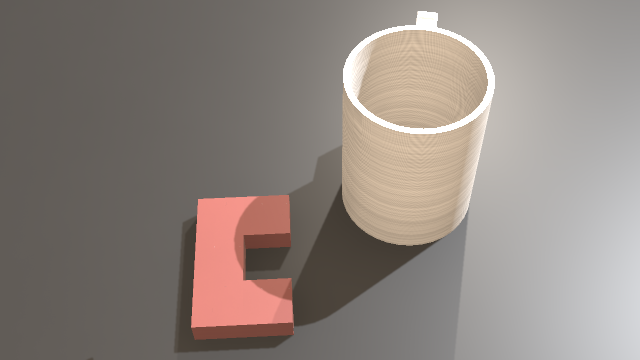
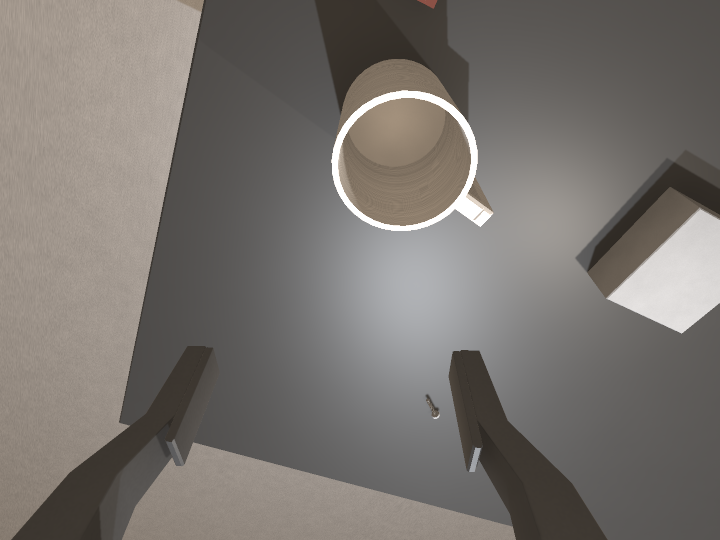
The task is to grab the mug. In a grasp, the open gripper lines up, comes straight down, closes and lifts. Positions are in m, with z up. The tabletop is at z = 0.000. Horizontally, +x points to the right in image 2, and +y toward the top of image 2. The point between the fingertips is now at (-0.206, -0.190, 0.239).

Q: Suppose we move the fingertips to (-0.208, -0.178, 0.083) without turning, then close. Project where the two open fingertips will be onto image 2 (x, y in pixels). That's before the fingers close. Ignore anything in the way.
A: (289, 147) and (408, 147)

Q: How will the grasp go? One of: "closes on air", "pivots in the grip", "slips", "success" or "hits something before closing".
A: success

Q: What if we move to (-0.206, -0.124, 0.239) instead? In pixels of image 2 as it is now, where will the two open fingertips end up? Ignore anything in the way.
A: (158, 135) and (488, 137)

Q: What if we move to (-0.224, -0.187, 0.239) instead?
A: (155, 351) and (391, 354)

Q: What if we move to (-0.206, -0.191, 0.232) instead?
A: (224, 343) and (446, 347)

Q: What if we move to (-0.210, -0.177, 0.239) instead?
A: (194, 326) and (441, 330)

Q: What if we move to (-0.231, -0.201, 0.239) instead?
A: (145, 383) and (366, 387)

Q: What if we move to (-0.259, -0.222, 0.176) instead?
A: (157, 305) and (305, 307)
